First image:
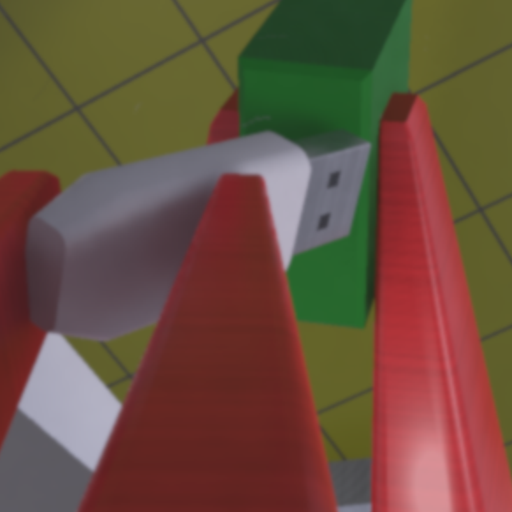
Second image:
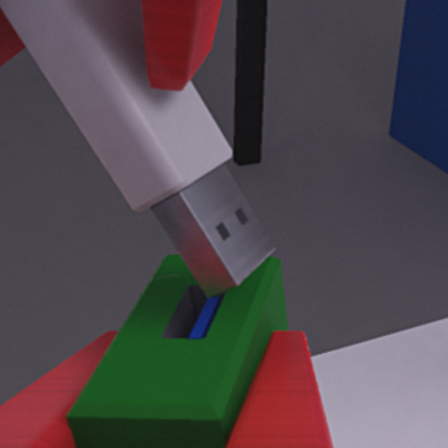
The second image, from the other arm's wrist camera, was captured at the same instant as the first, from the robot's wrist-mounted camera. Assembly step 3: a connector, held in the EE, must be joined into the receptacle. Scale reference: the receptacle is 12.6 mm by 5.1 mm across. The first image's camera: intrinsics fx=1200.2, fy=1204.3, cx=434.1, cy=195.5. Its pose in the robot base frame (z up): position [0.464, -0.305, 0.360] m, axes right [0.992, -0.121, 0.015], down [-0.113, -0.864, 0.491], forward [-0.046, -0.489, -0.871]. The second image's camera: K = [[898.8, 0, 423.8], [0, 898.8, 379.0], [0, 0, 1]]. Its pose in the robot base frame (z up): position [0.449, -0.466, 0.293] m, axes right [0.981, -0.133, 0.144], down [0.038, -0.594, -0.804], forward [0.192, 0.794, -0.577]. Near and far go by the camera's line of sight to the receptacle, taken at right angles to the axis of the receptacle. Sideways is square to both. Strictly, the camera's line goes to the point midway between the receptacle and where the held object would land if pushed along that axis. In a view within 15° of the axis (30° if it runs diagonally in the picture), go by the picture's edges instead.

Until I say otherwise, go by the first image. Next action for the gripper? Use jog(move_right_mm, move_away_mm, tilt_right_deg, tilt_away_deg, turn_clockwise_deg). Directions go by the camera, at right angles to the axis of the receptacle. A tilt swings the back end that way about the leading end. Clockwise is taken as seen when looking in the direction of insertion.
jog(-3.8, 5.0, 30, -1, -9)
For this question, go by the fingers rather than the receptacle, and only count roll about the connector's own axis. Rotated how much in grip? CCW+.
-16°
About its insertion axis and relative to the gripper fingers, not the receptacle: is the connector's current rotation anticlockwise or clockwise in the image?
clockwise
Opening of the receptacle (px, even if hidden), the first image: [307, 189]
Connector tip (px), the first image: [346, 182]
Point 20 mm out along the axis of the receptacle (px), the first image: [264, 277]
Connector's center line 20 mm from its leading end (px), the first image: [222, 220]
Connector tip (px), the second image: [243, 273]
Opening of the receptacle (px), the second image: [196, 310]
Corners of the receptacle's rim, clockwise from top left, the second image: [188, 285], [229, 285], [204, 339], [159, 338]
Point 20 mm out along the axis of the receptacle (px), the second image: [168, 145]
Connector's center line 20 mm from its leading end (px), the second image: [147, 119]
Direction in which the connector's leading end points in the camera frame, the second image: [0.47, 0.82, 0.33]
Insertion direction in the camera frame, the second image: [0.00, 0.83, 0.56]
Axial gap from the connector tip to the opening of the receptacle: 3.3 mm
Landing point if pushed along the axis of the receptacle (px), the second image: [246, 297]
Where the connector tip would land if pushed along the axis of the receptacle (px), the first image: [351, 169]
